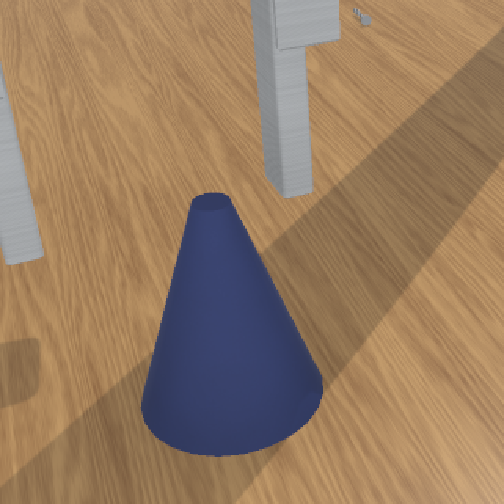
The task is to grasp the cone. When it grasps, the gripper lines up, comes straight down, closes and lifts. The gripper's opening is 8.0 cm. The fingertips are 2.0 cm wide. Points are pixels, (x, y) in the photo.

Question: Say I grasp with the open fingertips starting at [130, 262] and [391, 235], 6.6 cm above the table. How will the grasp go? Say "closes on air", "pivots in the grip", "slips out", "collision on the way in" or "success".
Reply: slips out
